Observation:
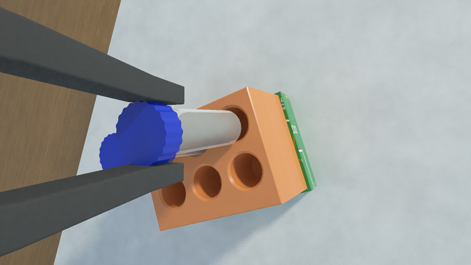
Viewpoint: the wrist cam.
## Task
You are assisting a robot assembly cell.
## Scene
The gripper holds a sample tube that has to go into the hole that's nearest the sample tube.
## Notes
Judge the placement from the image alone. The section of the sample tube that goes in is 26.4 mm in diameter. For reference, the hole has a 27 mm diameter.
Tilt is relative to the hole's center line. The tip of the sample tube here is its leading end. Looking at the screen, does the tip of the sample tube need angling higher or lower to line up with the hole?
Lower
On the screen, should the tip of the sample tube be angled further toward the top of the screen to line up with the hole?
No
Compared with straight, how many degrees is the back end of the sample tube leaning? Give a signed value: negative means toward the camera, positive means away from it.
-2°
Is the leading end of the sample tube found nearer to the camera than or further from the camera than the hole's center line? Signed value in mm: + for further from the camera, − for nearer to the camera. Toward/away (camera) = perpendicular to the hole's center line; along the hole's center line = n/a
2.5
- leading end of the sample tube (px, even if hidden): [226, 127]
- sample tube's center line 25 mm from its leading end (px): [209, 128]
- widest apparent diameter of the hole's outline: 35 px
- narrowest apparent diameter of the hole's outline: 30 px
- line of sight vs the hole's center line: 29°
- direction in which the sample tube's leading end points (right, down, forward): [0.44, -0.05, 0.90]
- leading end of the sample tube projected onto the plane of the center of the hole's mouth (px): [228, 127]
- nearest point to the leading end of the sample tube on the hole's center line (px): [228, 124]
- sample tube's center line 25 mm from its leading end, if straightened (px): [208, 127]
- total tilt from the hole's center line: 3°
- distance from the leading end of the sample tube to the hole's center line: 3.6 mm
